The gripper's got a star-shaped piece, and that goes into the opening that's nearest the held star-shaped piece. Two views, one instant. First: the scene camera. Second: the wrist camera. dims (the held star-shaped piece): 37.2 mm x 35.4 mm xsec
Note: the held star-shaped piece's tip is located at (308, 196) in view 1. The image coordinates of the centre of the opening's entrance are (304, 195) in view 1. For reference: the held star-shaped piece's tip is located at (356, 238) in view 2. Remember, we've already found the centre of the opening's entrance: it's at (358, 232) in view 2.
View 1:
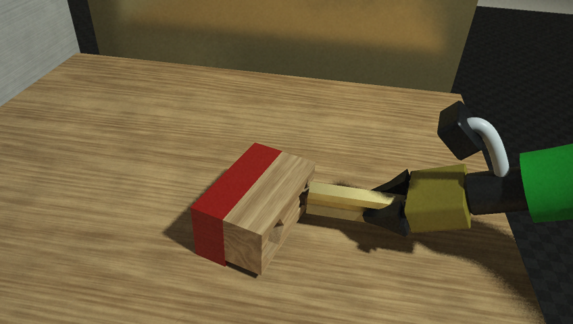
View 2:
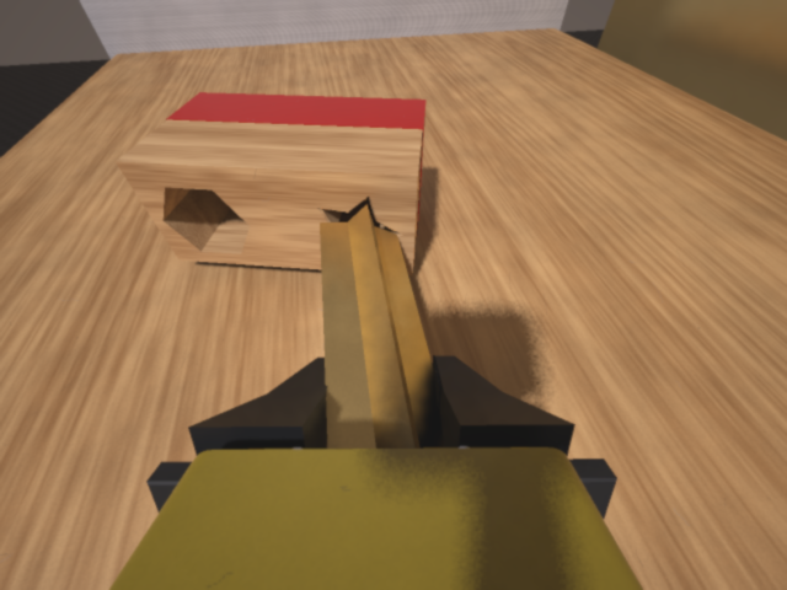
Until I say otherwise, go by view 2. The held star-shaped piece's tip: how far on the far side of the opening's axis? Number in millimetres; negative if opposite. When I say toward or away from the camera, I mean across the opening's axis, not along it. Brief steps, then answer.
View 2: tip at (356, 238), opening at (358, 232)
View 1: tip at (308, 196), opening at (304, 195)
Let g be the gap along the axis, d the offset away from view 2's camera, and s the offset to the right in view 2
s ≈ 0.2 mm
In view 2 it looks 3.1 mm out along the axis: 0.65 g + 0.76 d = 3.1
In view 1 it looks 5.1 mm out along the axis: 0.97 g + 0.12 d + 0.23 s = 5.1
Solving: g = 5.3 mm, d = -0.4 mm
Final answer: -0.4

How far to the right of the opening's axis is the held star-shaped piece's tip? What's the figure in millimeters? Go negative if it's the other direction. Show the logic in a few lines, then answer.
Tip at (356, 238), opening at (358, 232)
Gap along the axis ≈ 5.2 mm
Pushed straight in, it lands at (358, 232)
Its miss has a component of 0.5 px to the right
Scale that way ≈ 2.06 px/mm
Offset = 0.5 / 2.06 = 0.2 mm
Final answer: 0.2

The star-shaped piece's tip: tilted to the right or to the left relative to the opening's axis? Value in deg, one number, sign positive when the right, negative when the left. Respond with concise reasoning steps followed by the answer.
Tip at (356, 238)
50 mm back along its center line: (368, 321)
If it were straight, that would be at (335, 322)
The difference has a component of 32.2 px to the right
At about 2.61 px/mm, that's 32.2 / 2.61 = 12.3 mm
Its tail end leans asin(12.3 / 50) = 14° that way, so its tip points to the left
Final answer: -14

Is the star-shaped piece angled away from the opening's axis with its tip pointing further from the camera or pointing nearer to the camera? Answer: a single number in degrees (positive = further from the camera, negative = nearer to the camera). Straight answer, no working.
5
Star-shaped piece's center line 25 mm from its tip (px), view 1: (329, 200)
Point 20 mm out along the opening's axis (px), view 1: (320, 201)
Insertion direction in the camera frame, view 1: [-0.90, -0.29, 0.32]
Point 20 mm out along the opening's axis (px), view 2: (350, 260)
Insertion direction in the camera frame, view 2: [0.10, -0.75, 0.65]
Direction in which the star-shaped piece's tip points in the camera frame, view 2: [-0.16, -0.74, 0.65]
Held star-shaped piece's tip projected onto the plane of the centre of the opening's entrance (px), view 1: (304, 195)
